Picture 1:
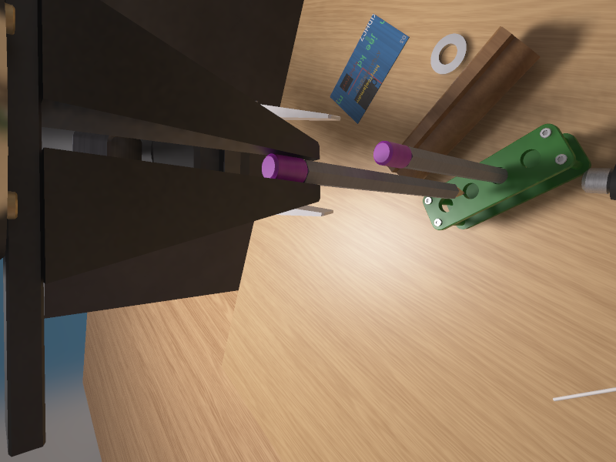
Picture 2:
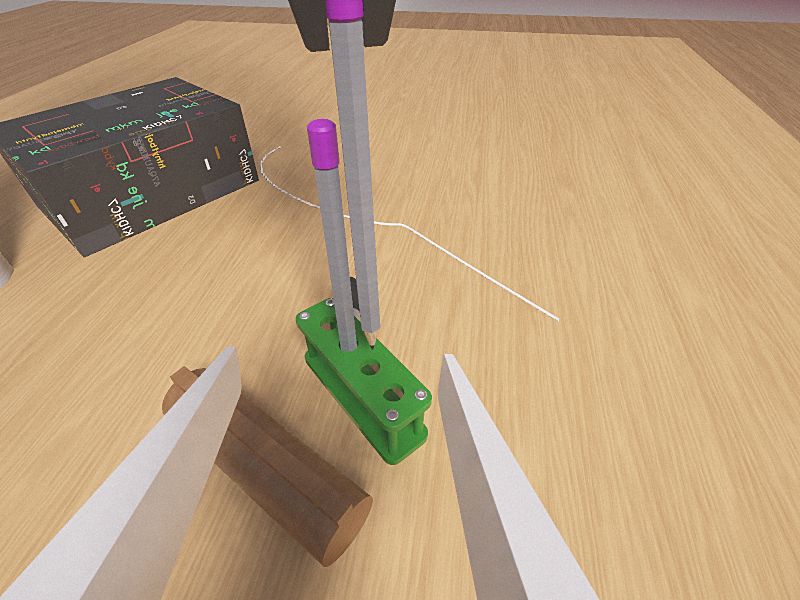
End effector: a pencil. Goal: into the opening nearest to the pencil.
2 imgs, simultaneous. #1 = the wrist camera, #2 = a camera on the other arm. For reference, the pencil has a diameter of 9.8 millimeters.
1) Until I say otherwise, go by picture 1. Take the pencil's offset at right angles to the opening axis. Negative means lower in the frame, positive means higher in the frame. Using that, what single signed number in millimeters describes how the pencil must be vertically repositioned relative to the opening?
+1.9 mm
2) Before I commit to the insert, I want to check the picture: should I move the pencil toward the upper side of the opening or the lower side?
Move it toward the upper side in the picture.
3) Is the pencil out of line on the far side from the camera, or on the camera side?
On the camera side, 1.8 mm.
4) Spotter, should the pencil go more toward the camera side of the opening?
No
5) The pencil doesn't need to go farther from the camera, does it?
Yes, it does.
